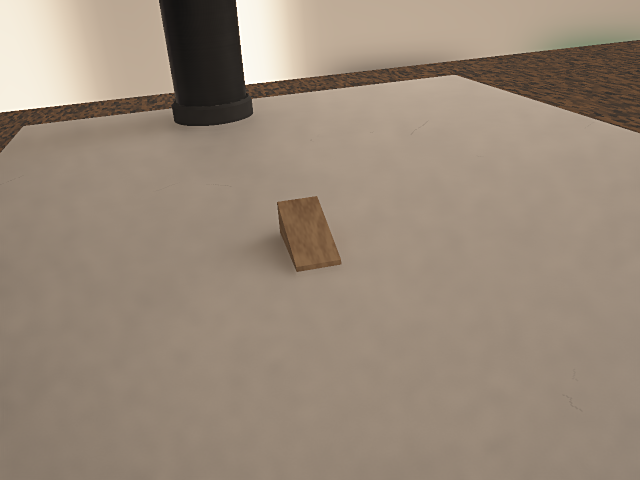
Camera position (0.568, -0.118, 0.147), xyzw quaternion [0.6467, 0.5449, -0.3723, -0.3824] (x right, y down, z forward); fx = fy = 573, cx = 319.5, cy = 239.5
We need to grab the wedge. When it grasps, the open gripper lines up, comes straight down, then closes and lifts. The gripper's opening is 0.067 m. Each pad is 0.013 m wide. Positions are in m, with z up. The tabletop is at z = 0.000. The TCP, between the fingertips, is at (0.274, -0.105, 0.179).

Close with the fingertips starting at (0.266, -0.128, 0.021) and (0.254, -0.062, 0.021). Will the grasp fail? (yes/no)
yes
